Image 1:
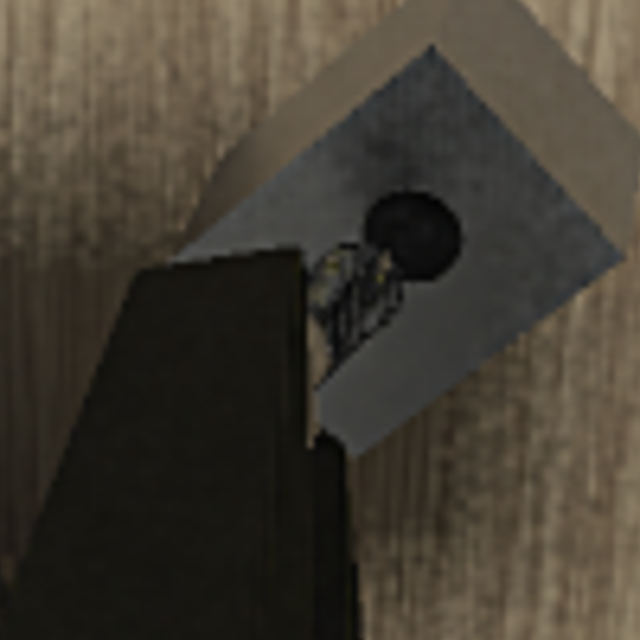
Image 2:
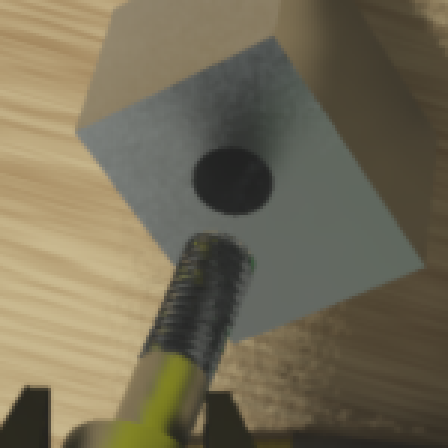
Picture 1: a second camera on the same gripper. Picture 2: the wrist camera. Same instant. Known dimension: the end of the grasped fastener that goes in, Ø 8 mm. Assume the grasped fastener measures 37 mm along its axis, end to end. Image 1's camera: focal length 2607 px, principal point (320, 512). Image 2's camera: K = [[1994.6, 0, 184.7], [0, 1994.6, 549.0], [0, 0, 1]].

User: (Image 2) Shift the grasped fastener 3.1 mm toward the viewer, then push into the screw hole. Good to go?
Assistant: Not yet. Tilt the grasped fastener's rear end 7 deg to the right and 11 deg toward the viewer, pivoting on its leading end. Then make that move, and slide it straight in.
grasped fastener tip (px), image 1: (360, 285)
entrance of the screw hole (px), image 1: (412, 237)
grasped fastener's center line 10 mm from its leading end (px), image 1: (316, 322)
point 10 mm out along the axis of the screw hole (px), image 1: (394, 287)
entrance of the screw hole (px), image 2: (232, 181)
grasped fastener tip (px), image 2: (220, 256)
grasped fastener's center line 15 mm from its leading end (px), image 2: (178, 361)
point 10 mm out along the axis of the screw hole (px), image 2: (220, 237)
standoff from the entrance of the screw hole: 9.0 mm
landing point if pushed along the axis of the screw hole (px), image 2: (231, 205)
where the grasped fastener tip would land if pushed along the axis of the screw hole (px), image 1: (376, 239)
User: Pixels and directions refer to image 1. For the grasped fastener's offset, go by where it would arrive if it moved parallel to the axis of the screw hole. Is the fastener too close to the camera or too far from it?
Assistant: Too far
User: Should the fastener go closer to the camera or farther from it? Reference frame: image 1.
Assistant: Closer
